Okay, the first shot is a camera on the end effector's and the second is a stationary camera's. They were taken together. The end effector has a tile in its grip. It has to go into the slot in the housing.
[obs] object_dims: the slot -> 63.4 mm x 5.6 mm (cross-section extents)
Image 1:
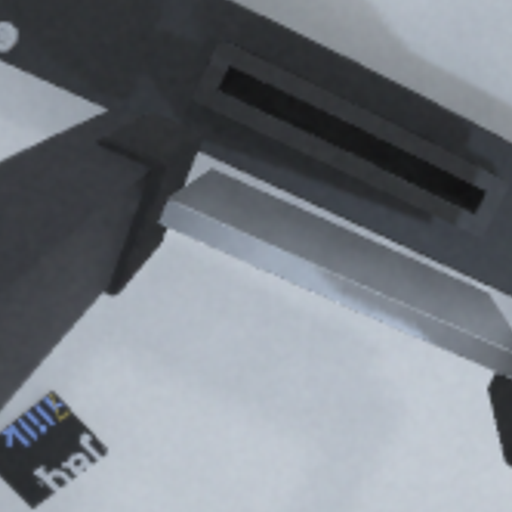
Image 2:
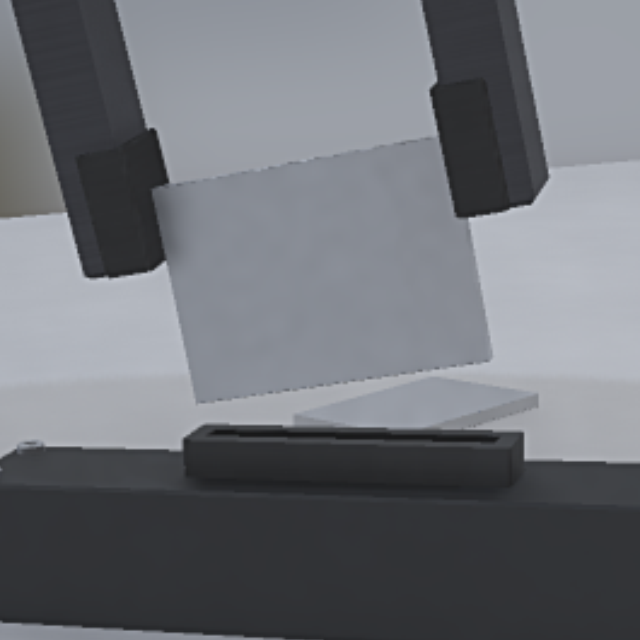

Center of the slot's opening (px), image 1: (356, 141)
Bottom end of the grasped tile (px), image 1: (347, 240)
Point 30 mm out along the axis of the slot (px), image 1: (379, 165)
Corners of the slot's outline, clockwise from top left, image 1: (229, 66), (486, 192), (474, 214), (218, 90)
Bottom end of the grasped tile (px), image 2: (342, 381)
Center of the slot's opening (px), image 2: (350, 435)
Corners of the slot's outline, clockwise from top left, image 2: (206, 435), (215, 429), (500, 435), (494, 442)
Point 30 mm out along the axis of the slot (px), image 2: (343, 296)
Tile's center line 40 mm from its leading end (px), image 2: (303, 185)
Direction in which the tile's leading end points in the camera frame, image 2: [0.19, 0.97, 0.17]
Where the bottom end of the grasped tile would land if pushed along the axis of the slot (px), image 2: (346, 457)
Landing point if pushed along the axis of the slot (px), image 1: (338, 221)
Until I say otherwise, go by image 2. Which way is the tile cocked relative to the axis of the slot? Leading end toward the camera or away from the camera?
Toward
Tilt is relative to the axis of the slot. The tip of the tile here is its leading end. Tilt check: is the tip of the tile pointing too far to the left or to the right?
right
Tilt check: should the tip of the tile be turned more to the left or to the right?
left
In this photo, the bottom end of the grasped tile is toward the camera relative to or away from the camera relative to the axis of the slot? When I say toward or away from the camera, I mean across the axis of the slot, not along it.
Toward
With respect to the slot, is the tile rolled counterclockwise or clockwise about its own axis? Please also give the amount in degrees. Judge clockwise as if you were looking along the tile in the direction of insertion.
Counterclockwise, 2 degrees
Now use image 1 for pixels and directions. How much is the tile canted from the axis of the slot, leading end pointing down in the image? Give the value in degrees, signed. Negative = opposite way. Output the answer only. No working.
4
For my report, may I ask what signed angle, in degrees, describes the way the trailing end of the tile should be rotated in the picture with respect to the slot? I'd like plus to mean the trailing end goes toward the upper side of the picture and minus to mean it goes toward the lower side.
-4°
